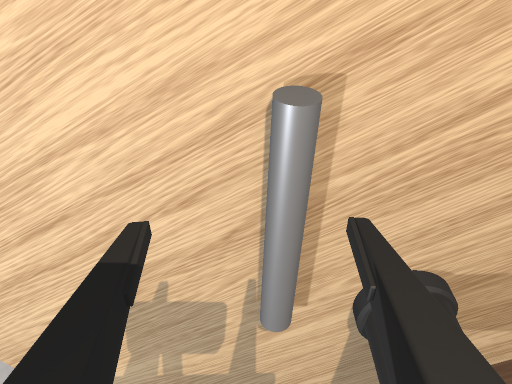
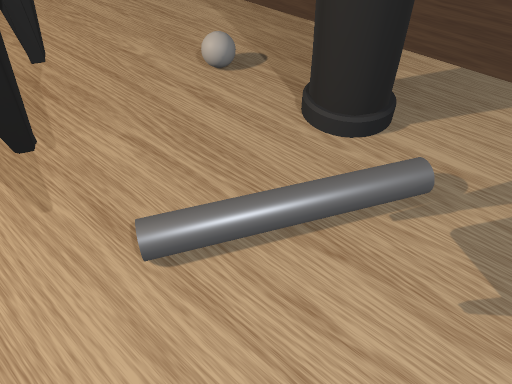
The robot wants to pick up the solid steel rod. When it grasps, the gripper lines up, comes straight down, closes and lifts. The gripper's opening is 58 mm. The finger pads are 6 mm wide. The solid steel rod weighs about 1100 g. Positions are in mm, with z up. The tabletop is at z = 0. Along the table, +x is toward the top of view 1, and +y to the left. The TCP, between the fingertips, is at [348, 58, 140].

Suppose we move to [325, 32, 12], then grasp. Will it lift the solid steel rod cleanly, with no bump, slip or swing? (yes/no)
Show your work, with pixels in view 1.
Open fingertips: [241, 107] and [339, 105]
Their height above the table: 12 mm
Way in: clear.
The fingers overlap it by 16 mm from their tips.
Width at the pads: 28 mm
Once gripped, the pads press on it head-on.
Weight: about 1100 g
Center of mass: [284, 231], 99 mm horizontally from the middle of where it's gripped
That's more twist than the pads can resist.
Answer: no
